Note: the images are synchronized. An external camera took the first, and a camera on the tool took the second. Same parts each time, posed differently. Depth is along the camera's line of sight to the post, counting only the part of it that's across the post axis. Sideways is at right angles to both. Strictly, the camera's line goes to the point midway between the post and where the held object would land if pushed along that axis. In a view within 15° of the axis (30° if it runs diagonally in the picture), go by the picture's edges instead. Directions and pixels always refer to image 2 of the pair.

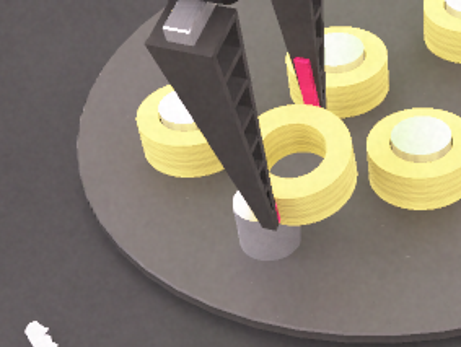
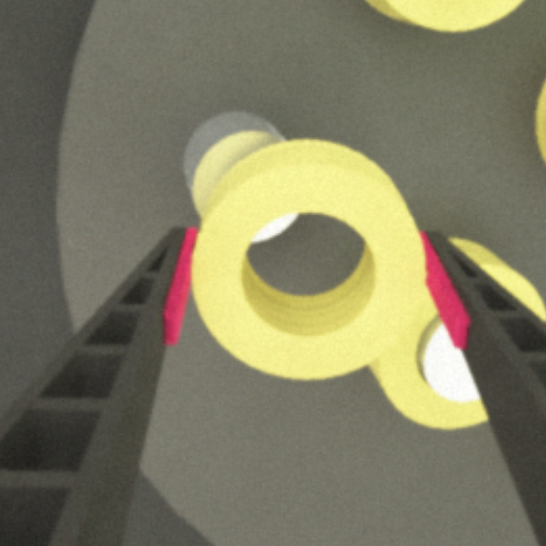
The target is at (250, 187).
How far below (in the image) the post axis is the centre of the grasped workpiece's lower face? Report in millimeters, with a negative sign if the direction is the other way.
11
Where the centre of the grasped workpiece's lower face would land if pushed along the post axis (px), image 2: (299, 233)
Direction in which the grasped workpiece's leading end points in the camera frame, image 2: [0.00, -0.26, 0.97]

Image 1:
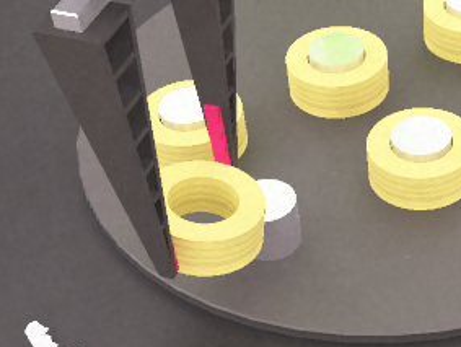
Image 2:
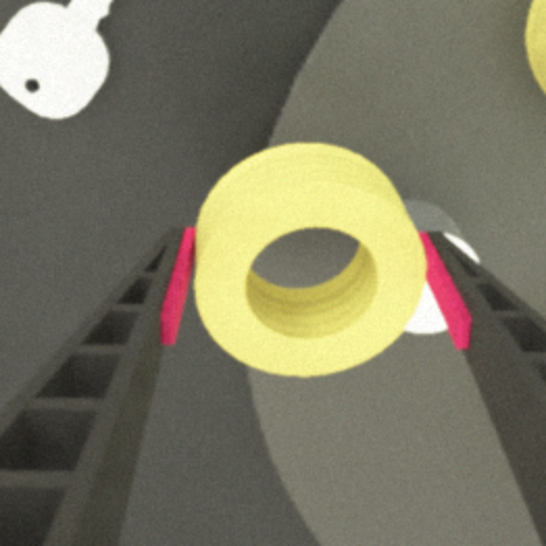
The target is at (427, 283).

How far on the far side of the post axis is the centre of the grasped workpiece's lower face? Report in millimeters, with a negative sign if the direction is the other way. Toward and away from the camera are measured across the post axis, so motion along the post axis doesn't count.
-21
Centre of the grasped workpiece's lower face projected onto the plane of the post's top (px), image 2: (300, 230)
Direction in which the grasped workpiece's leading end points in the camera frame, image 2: [-0.08, -0.41, 0.91]

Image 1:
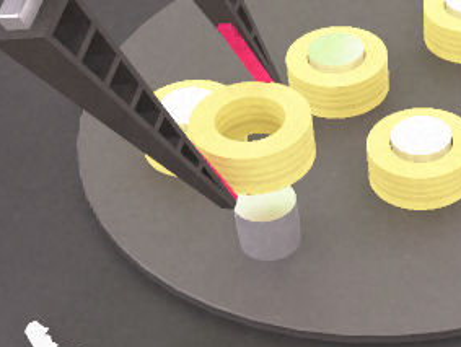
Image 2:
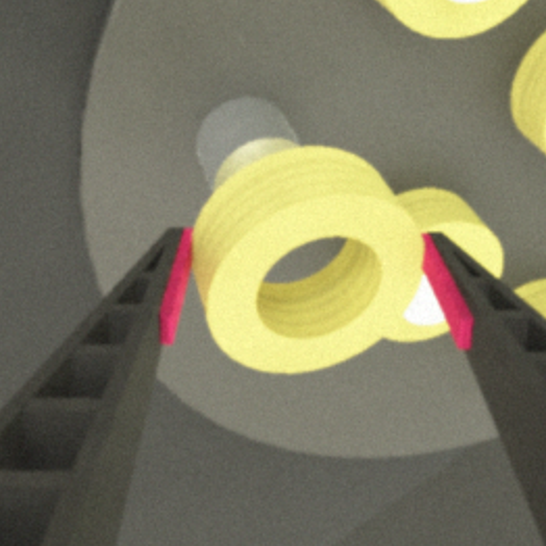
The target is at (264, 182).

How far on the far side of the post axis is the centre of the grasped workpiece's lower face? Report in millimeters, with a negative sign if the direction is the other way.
0
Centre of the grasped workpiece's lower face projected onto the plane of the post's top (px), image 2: (265, 180)
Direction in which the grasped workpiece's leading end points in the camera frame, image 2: [-0.28, -0.50, 0.82]
